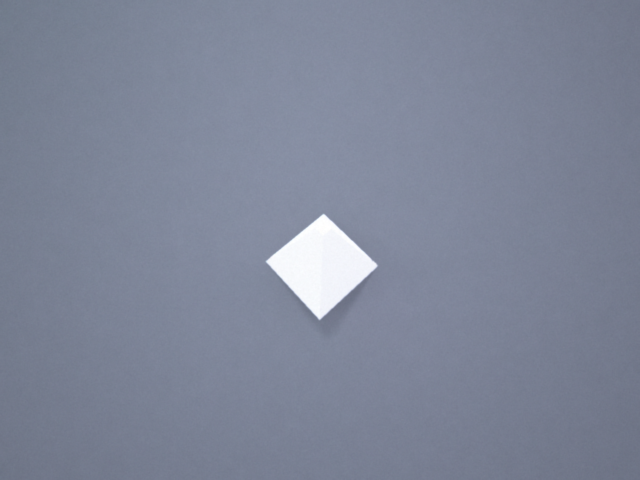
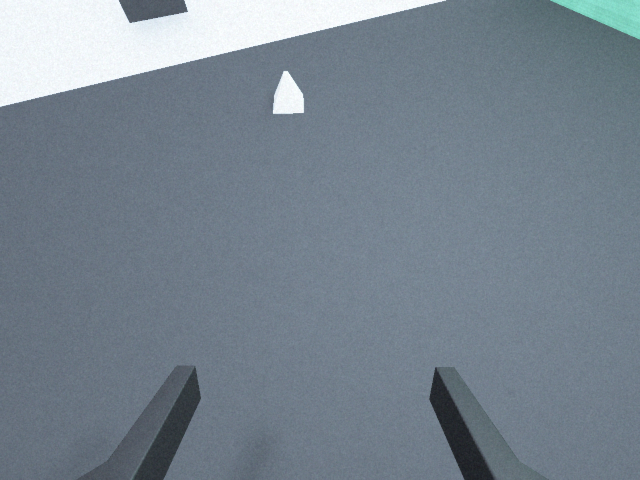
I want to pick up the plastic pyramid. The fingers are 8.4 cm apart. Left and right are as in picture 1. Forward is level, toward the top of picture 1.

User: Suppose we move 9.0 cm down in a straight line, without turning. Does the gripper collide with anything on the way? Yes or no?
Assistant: No
